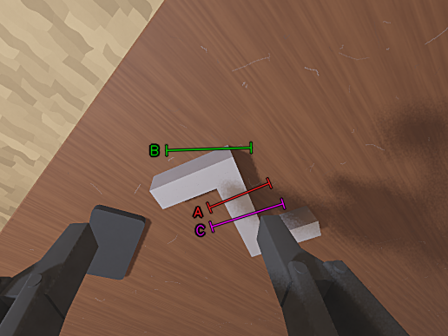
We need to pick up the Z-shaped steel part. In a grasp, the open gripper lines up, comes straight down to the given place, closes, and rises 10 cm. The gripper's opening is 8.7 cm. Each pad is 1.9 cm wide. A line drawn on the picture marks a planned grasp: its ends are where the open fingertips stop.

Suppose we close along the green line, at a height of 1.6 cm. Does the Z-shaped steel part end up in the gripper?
No.
